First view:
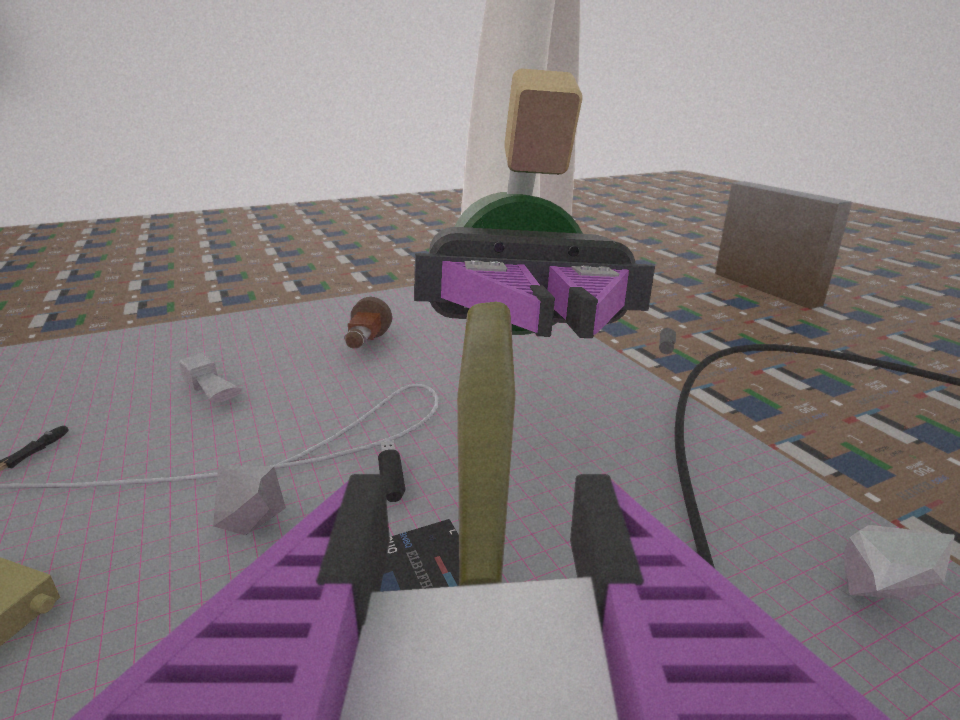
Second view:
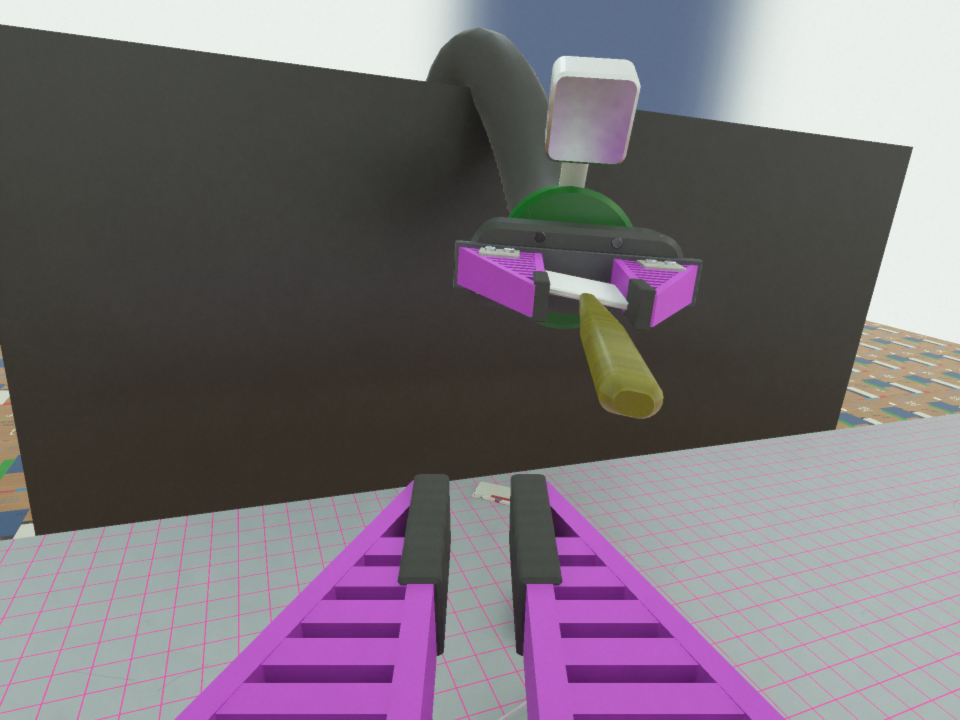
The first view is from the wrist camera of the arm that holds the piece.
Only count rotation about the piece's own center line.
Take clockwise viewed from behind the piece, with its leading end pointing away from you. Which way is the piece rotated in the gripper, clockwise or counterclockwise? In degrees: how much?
Counterclockwise, 7°
